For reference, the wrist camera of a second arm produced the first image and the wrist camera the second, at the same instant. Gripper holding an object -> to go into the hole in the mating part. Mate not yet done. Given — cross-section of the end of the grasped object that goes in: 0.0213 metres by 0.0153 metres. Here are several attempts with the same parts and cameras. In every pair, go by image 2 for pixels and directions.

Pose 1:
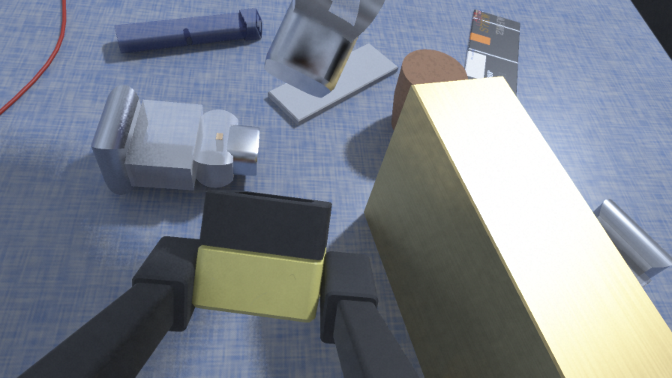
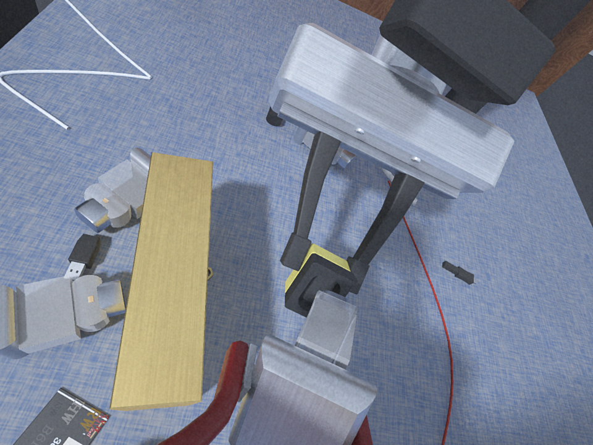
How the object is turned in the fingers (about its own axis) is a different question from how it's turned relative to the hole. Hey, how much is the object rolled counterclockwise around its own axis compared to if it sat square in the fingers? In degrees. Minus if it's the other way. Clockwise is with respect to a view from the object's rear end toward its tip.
12.4
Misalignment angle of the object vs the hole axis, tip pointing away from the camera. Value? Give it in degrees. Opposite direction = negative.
11.3
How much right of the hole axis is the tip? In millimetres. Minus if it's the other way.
3.8
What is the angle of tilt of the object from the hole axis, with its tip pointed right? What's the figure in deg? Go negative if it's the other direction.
13.6
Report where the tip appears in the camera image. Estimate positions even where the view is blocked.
(329, 313)
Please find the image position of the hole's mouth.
(319, 295)

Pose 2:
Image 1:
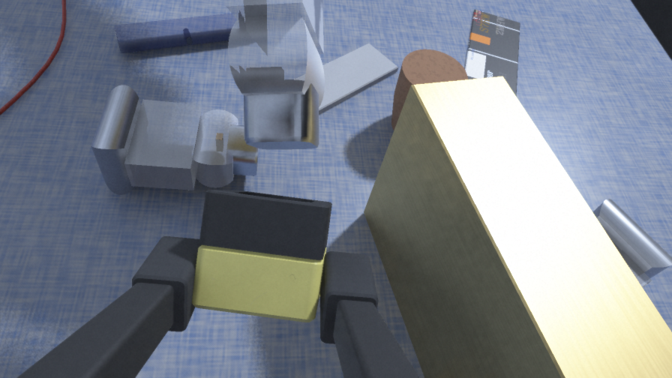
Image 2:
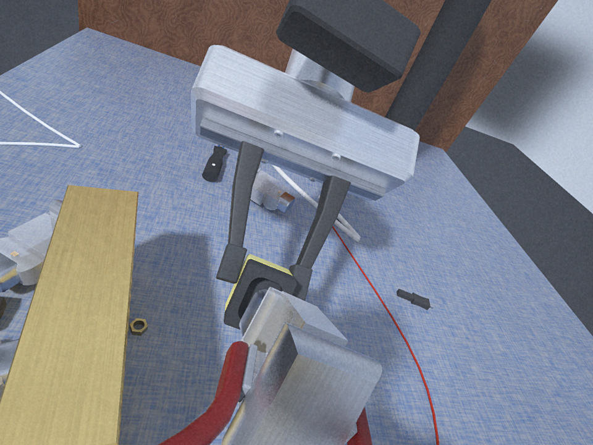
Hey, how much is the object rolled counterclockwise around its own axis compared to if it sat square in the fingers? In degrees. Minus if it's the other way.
0.0
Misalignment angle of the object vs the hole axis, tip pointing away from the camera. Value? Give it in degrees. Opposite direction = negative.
-4.6
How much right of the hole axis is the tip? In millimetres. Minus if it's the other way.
-0.3
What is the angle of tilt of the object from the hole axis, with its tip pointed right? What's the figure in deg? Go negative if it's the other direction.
-6.8
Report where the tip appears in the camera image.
(262, 313)
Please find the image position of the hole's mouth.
(260, 302)
